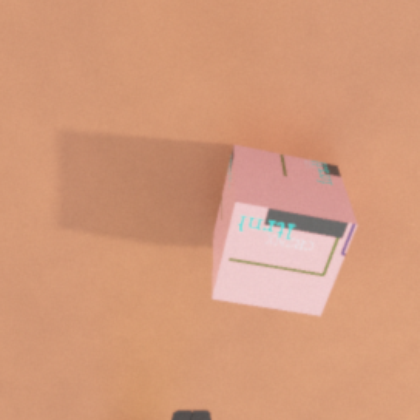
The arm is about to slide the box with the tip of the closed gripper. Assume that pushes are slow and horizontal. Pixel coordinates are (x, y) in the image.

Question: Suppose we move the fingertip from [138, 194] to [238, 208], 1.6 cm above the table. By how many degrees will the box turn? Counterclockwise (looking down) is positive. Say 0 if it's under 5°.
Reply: 0
